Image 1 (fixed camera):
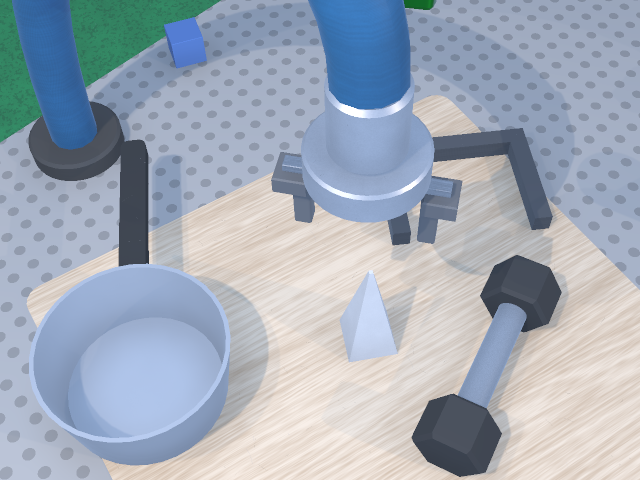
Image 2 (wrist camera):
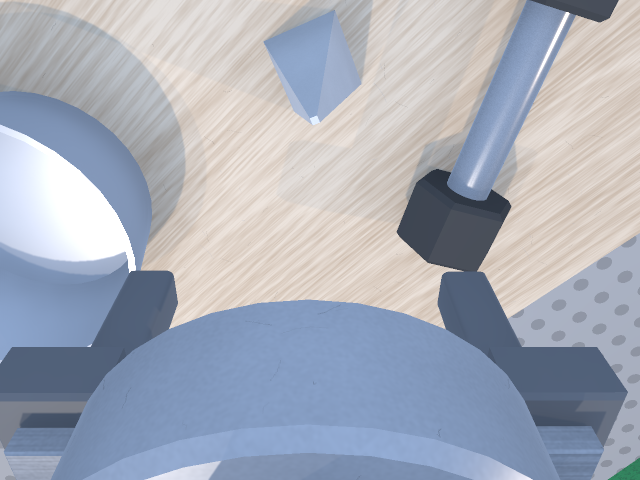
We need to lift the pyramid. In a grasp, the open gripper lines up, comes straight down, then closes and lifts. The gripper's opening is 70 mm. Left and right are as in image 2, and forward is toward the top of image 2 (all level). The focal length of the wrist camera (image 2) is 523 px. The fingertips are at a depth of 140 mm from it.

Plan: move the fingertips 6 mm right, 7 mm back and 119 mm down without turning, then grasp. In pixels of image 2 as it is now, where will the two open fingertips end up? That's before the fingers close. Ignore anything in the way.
[247, 149] and [396, 151]

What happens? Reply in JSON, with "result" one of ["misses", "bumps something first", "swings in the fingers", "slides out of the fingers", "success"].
{"result": "misses"}

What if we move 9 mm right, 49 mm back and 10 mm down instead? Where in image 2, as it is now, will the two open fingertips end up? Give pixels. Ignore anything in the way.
[232, 389] and [443, 389]
